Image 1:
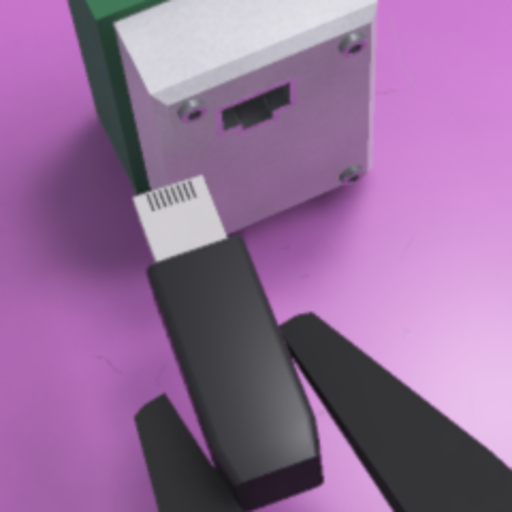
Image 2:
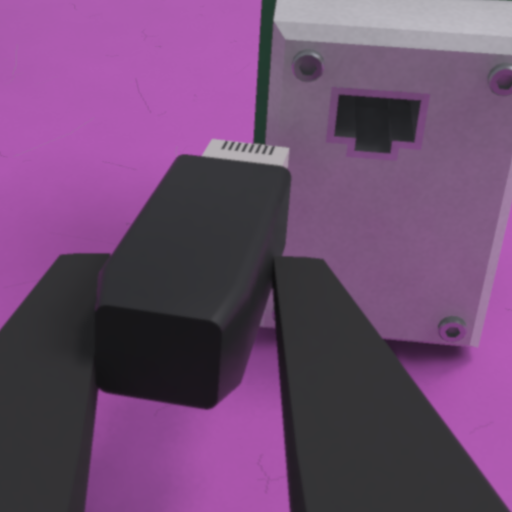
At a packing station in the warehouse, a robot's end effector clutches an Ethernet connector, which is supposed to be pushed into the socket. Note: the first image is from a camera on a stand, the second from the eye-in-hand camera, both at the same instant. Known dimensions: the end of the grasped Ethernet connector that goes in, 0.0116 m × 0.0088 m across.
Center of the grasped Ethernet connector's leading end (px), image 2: x=249, y=163
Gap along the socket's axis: 5.9 mm

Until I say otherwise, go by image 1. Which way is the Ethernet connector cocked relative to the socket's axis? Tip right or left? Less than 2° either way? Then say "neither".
Right
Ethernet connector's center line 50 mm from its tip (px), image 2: x=168, y=332
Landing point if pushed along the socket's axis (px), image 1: x=155, y=167
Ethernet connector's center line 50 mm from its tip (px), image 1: x=269, y=455
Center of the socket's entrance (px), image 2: x=376, y=118
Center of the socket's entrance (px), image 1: x=256, y=106

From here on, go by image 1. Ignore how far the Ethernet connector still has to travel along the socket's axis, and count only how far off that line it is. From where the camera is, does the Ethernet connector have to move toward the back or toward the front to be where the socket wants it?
front

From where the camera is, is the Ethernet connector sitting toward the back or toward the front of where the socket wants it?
back
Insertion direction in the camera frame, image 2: [0.12, -0.55, 0.82]
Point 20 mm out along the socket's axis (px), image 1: x=309, y=206
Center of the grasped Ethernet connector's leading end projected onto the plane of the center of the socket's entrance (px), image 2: x=252, y=144

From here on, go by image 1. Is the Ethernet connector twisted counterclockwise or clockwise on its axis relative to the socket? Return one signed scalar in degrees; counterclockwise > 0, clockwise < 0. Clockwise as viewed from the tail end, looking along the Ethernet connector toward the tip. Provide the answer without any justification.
0

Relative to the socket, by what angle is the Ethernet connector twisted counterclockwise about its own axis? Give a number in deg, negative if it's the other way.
0

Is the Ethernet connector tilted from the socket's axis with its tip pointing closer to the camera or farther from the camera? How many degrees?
Farther, 9°

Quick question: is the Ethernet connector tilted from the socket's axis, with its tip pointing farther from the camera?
Yes
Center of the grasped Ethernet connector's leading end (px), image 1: x=170, y=196
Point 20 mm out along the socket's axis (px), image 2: x=380, y=187
